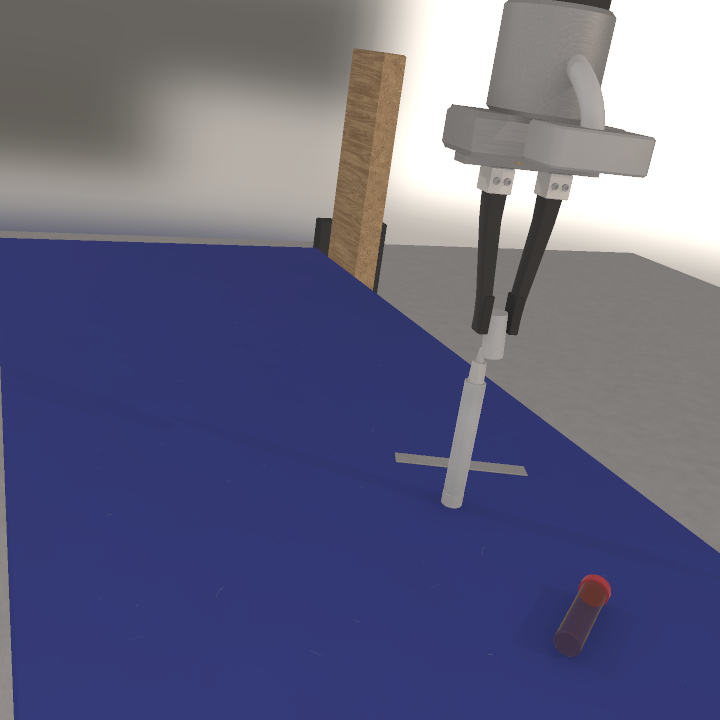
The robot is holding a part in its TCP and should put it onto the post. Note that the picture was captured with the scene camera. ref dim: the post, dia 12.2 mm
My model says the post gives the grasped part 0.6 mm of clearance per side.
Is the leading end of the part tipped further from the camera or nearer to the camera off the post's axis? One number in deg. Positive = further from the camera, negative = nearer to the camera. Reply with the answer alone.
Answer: 2.9
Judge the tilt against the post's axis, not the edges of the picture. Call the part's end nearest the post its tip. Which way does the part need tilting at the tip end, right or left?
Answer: Left
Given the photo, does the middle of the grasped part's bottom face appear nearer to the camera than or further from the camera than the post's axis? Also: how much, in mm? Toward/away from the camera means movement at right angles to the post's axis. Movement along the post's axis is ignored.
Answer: Can't tell exactly from this view: probably between 21 mm nearer and 10 mm nearer. A closer look or another angle would help.
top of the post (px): x=482, y=347
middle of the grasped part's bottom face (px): x=492, y=355
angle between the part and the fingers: 5.6°
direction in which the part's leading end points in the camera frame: [-0.04, 0.92, 0.38]
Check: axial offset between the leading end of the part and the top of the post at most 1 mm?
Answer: yes
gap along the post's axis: 1 mm
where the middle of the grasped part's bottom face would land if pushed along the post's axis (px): x=491, y=356
